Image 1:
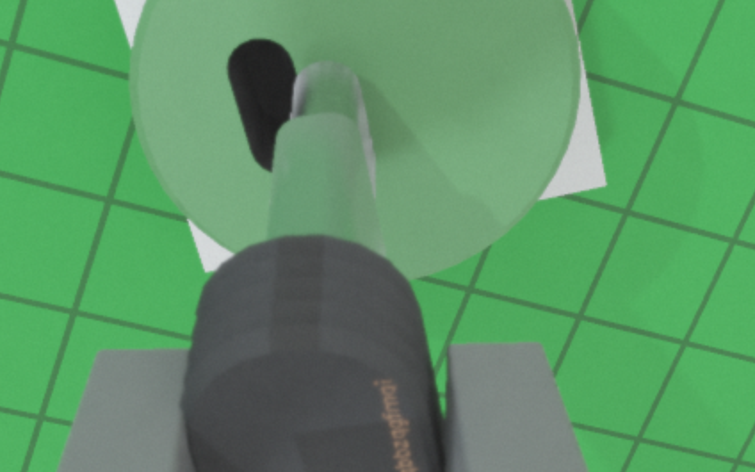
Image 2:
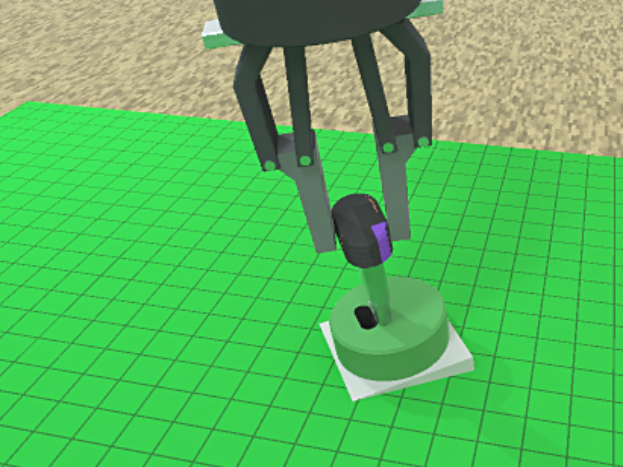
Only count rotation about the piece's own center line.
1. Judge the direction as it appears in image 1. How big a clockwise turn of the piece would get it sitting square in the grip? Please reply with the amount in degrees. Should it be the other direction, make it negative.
11
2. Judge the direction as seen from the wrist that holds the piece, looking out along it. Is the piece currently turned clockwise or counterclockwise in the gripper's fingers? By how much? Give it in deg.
counterclockwise, 11°
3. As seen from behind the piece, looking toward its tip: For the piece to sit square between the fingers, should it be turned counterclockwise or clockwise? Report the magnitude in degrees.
clockwise, 11°
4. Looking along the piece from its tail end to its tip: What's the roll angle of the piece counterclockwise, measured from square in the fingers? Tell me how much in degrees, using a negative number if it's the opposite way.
11
